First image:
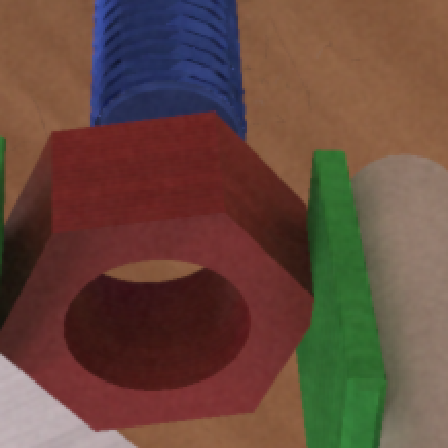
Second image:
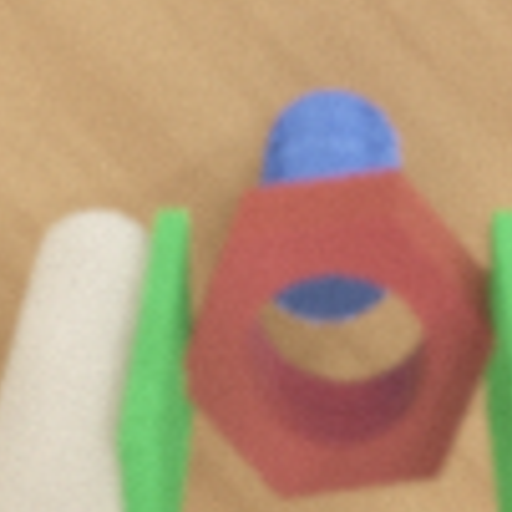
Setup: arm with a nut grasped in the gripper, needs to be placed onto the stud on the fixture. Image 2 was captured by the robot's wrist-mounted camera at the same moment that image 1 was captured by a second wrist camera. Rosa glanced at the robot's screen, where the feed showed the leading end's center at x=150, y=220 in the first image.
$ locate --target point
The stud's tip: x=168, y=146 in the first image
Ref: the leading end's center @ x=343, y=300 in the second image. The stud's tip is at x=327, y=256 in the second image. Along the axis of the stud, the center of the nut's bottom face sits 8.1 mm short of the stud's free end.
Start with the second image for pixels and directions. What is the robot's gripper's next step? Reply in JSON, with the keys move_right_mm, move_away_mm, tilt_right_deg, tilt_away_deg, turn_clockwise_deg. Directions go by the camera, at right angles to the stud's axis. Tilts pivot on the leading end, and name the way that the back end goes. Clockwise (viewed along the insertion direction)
{"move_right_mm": -1.3, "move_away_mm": 0.2, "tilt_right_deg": 2, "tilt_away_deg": 2, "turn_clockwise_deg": 0}
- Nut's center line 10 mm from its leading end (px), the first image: x=157, y=324
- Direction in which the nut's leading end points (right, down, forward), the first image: [-0.04, -0.56, 0.83]
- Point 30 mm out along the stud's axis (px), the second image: x=317, y=458
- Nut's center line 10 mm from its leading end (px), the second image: x=335, y=359
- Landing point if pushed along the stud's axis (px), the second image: x=344, y=254
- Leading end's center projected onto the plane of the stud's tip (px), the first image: x=150, y=147
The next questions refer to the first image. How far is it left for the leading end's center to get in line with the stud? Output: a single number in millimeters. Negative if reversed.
-1.4
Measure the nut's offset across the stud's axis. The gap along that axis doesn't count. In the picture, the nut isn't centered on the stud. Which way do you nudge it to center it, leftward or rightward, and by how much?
Rightward, 1.4 mm
